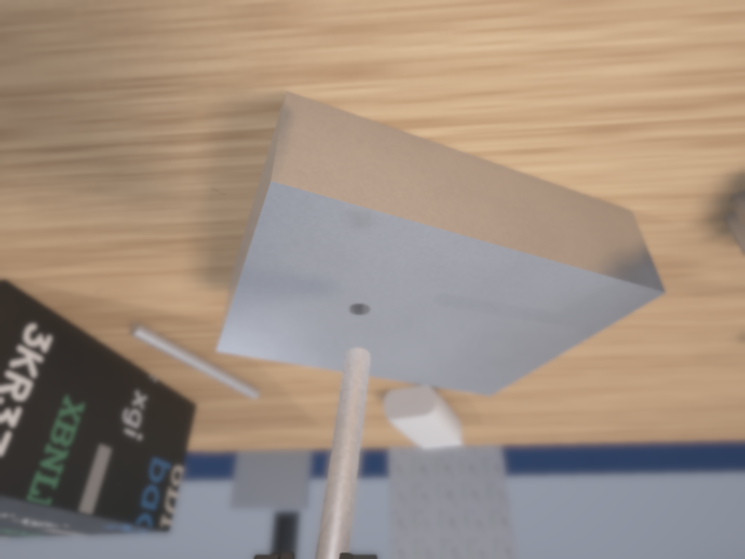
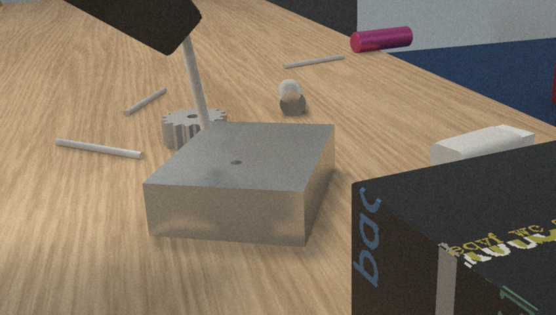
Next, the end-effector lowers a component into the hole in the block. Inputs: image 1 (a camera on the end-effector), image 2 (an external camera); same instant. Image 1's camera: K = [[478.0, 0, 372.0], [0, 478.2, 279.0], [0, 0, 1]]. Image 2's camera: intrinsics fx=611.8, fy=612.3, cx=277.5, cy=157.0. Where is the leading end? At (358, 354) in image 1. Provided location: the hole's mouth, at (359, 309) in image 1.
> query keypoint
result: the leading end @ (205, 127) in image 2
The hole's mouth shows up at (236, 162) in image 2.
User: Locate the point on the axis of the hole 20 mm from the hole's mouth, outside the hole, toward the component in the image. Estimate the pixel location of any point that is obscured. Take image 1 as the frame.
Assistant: (357, 402)

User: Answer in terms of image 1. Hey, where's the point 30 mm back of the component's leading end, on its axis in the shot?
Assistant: (332, 550)

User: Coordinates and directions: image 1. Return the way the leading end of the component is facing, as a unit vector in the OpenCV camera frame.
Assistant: [0.09, -0.73, 0.67]

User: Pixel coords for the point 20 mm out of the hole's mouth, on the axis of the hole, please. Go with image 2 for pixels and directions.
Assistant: (233, 114)

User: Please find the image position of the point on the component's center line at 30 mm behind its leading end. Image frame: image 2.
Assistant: (188, 53)

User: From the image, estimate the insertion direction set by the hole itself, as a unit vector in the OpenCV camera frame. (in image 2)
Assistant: [0.04, 0.94, 0.35]

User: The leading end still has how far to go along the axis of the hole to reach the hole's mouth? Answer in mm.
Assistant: 15.5 mm

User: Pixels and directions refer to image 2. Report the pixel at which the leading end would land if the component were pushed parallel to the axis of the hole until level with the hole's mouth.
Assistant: (209, 164)

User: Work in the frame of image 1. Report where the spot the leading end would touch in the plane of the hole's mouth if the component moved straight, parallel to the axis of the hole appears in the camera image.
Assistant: (359, 280)

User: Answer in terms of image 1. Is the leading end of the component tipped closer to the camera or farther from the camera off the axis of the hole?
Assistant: farther

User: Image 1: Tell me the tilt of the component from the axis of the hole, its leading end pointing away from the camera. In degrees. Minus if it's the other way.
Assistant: 8

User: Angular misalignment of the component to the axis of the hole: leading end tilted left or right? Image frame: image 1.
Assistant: right

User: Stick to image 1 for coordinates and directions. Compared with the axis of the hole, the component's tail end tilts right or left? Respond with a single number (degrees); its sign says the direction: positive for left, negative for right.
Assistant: 5

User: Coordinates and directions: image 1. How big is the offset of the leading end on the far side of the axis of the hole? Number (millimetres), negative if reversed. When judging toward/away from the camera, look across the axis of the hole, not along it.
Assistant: -10.9

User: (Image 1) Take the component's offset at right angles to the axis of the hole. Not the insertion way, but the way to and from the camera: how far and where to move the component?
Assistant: 10.9 mm farther from the camera
